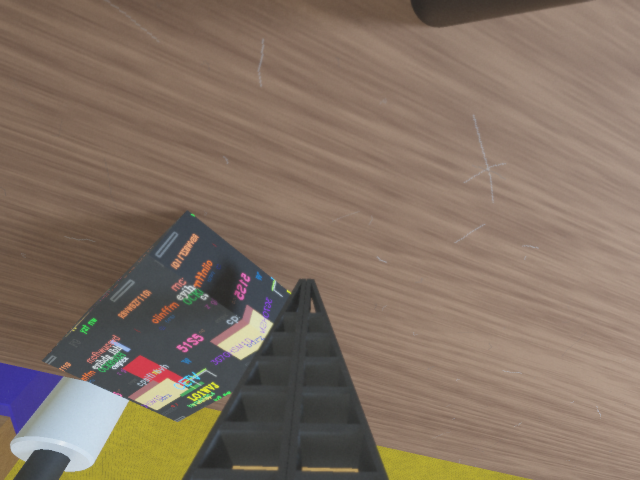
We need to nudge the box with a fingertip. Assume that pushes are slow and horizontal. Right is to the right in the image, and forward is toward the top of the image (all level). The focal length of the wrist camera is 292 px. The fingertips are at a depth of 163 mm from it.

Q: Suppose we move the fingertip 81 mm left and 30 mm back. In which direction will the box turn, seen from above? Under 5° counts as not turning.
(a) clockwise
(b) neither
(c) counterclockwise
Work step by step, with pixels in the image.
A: The push goes from [307, 285] to [177, 320].
In the image, it goes mostly left.
The center of mass is at [181, 329]. Projected to the push's height, it's at [172, 347].
The push's line passes above the center of mass.
Pushing left, above the center of mass, turns it counterclockwise.
Answer: c

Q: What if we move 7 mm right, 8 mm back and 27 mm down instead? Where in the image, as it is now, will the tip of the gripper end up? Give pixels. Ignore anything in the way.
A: [321, 266]

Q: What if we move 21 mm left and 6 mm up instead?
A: [267, 292]
